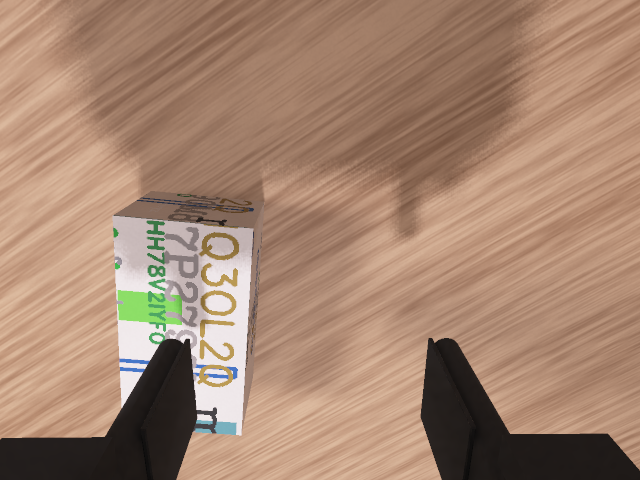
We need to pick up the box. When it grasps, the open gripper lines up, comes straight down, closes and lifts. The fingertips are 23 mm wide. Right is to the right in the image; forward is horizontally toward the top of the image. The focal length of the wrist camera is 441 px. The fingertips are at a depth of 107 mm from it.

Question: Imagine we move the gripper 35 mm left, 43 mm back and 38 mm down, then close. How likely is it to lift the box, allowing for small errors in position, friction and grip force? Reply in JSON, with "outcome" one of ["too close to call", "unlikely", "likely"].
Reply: {"outcome": "too close to call"}

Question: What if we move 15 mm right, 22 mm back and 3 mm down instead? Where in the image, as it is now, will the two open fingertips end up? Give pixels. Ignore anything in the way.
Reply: [263, 443] and [472, 441]

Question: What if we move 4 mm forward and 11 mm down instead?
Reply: [202, 341] and [415, 341]

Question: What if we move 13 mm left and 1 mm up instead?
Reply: [137, 381] and [370, 380]

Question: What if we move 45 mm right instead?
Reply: [379, 377] and [605, 376]
